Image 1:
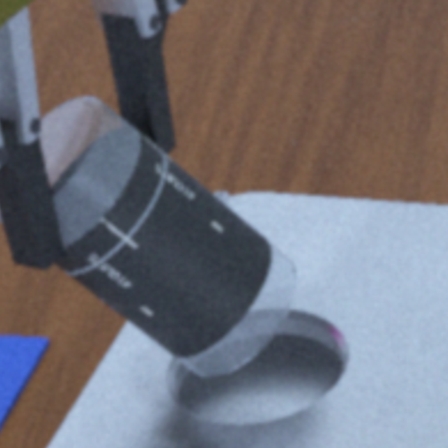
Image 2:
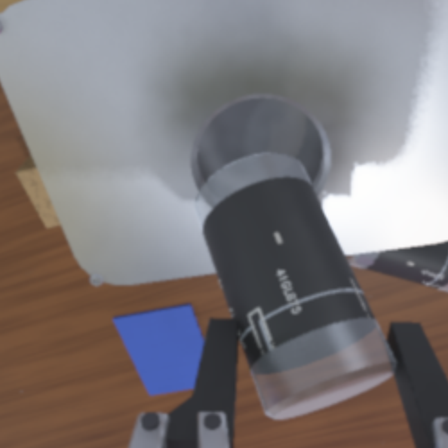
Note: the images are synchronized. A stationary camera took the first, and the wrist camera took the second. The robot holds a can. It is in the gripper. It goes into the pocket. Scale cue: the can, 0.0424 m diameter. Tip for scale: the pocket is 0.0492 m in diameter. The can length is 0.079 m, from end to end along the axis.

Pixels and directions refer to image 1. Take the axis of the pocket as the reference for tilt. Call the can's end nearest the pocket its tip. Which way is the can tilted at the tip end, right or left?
Right
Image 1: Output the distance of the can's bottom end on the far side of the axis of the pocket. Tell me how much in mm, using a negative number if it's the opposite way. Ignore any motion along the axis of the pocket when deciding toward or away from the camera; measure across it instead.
6.4
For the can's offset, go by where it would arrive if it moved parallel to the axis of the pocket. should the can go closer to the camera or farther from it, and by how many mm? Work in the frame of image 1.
closer to the camera, 6.4 mm
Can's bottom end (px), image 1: (247, 318)
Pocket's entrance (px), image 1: (257, 364)
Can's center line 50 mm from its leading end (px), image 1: (120, 217)
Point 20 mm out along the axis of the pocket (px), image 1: (246, 308)
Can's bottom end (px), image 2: (248, 188)
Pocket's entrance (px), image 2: (260, 164)
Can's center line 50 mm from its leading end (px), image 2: (298, 310)
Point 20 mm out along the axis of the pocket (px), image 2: (263, 188)
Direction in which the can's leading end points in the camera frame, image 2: [-0.32, -0.86, 0.40]
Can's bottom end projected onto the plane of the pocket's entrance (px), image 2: (247, 174)
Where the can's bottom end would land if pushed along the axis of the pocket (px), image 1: (253, 351)
